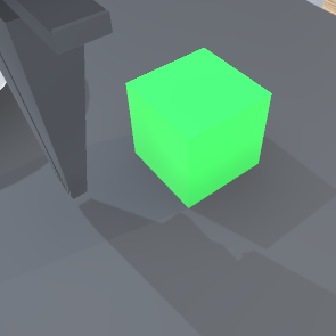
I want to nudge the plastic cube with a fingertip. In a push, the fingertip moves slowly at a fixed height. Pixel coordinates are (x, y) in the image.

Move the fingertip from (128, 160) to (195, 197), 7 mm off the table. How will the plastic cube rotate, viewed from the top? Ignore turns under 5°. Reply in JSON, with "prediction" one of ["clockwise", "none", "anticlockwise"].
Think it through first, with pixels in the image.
In the image, it goes mostly right.
The center of mass is at (196, 126). Projected to the push's height, it's at (196, 148).
The push's line passes below the center of mass.
Pushing right, below the center of mass, turns it counterclockwise.
Answer: {"prediction": "anticlockwise"}
